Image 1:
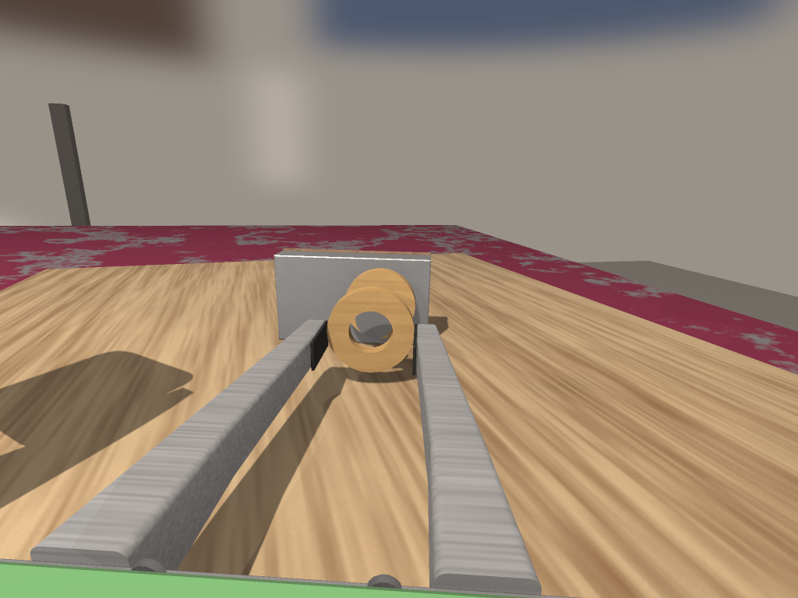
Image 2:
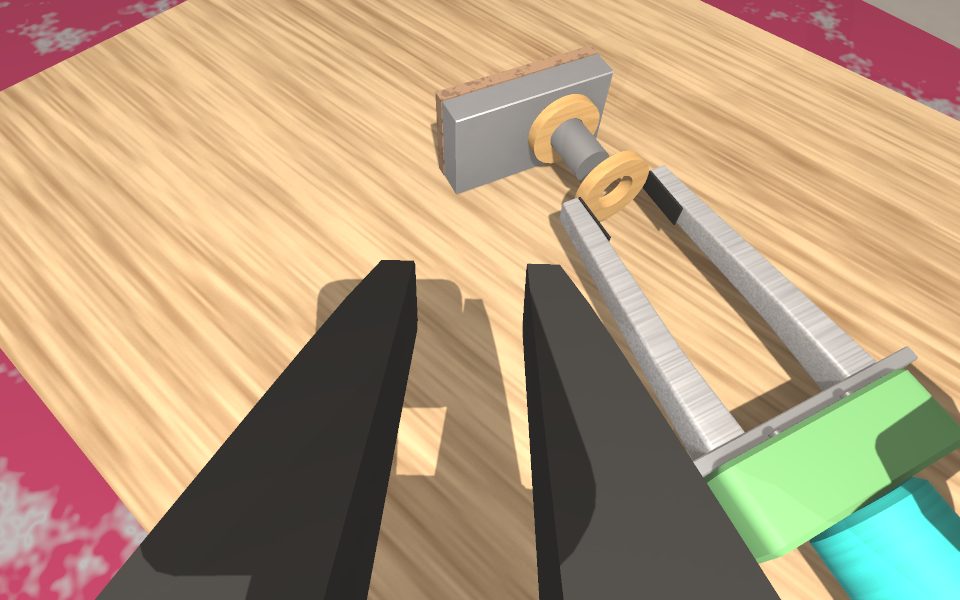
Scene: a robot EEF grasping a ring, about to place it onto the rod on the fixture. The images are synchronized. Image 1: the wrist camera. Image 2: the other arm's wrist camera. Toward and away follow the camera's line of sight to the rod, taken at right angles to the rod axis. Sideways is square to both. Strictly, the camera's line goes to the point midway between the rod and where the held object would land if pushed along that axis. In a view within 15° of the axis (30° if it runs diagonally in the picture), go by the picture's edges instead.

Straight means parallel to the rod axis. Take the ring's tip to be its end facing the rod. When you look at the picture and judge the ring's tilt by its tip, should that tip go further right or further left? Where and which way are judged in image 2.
The tip should go further right.
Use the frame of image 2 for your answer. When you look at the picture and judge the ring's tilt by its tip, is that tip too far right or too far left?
The tip is too far left.
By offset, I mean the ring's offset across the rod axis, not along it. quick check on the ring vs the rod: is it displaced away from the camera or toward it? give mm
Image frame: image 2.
toward the camera, 0.8 mm
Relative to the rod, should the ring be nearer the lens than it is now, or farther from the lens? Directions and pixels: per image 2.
Farther
